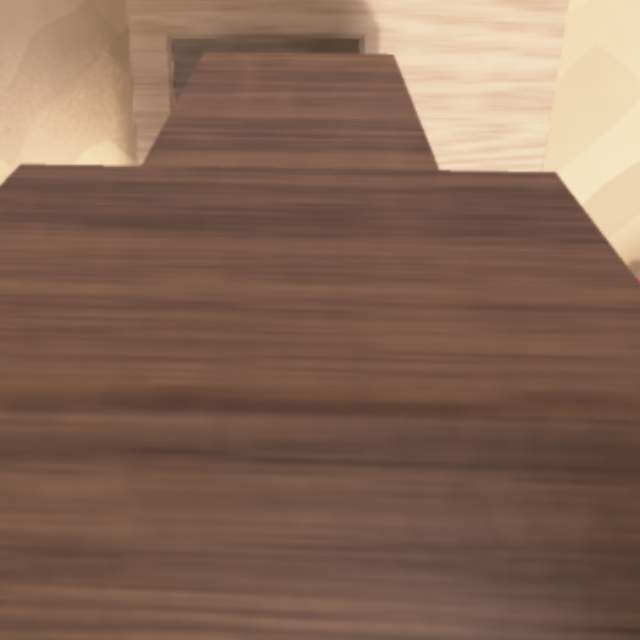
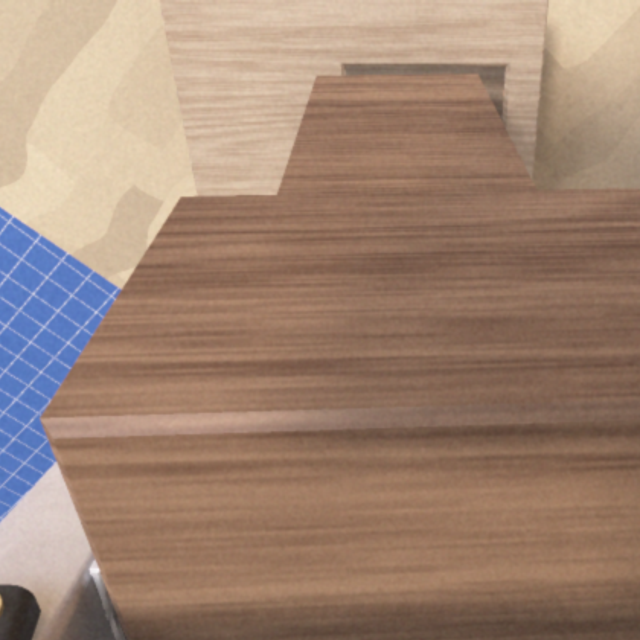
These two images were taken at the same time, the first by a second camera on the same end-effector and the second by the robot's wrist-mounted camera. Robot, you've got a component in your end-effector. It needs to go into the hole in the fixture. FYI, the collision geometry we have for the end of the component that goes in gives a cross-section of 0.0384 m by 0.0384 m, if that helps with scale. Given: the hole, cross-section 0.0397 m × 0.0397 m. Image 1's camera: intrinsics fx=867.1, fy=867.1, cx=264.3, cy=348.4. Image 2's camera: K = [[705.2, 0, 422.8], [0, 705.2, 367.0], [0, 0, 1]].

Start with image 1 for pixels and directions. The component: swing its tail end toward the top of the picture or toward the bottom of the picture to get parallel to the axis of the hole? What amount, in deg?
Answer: 1° up
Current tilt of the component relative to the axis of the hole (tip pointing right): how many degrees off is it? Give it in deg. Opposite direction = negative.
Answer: 3
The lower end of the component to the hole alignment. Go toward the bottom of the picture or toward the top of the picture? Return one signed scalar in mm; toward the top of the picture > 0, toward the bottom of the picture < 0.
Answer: 0.6
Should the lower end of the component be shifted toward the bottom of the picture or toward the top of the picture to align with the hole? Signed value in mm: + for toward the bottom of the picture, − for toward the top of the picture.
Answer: -0.6
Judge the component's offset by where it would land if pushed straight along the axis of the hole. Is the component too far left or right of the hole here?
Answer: right
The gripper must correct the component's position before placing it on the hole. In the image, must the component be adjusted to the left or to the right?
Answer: To the left
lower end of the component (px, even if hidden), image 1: [297, 144]
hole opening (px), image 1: [265, 133]
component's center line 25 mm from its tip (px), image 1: [294, 182]
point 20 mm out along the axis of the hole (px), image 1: [265, 159]
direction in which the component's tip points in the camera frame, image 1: [0.05, -0.49, 0.87]
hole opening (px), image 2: [425, 147]
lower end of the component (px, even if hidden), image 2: [399, 153]
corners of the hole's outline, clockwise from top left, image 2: [345, 67], [506, 67], [496, 218], [354, 218]
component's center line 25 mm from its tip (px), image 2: [401, 188]
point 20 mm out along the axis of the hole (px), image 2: [425, 174]
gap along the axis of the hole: 6.5 mm
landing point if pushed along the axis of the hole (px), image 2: [399, 145]
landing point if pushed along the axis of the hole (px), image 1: [296, 136]
